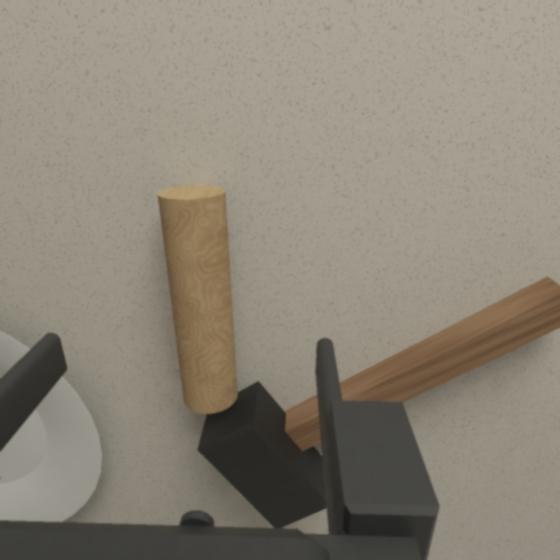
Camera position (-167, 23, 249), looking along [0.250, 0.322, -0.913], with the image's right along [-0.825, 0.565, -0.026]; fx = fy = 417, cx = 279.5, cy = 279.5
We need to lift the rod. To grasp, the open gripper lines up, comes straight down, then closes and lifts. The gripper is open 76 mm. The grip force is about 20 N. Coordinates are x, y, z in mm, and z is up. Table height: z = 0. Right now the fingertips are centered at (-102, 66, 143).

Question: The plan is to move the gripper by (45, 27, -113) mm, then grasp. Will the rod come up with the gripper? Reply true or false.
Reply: false
